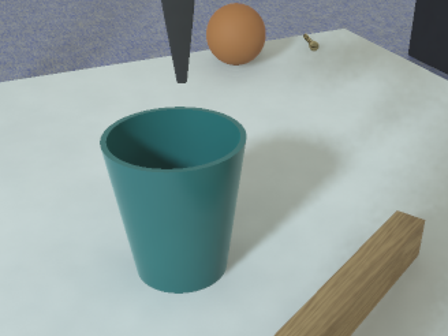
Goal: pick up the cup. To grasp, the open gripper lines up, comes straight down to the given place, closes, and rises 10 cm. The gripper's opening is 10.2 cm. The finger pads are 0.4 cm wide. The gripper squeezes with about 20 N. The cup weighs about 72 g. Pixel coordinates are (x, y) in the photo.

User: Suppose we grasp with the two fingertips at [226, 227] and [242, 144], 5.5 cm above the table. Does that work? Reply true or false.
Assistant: false
